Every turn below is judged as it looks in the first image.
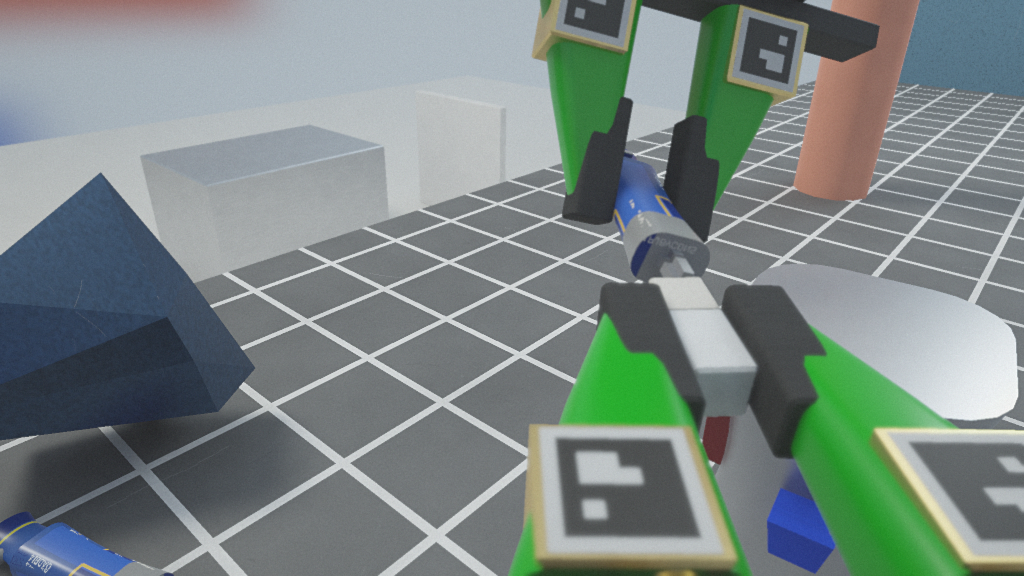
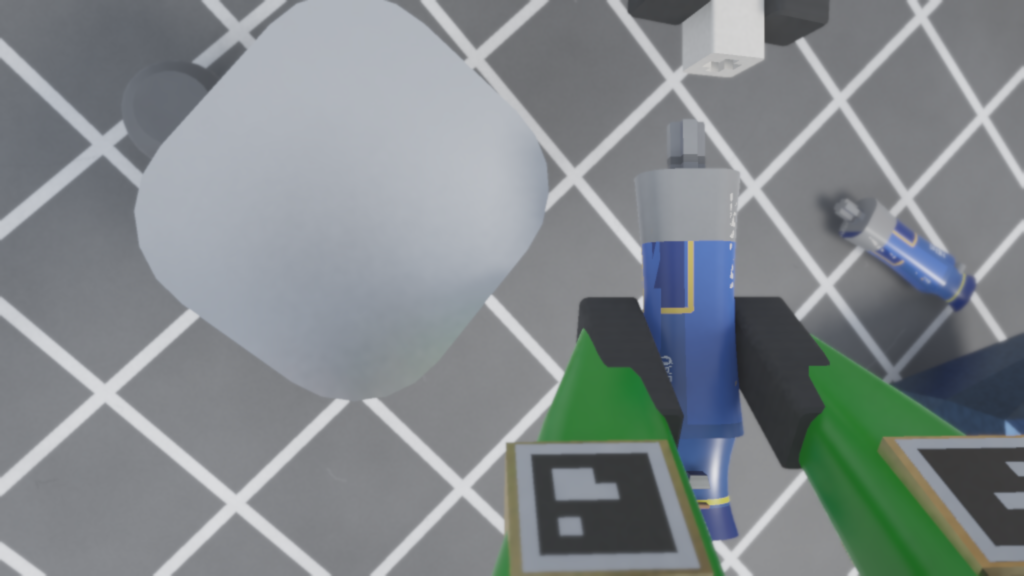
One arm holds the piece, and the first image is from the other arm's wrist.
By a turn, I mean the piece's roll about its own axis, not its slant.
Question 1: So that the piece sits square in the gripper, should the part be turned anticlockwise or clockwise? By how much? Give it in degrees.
3° anticlockwise

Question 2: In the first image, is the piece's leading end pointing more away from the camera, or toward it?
toward
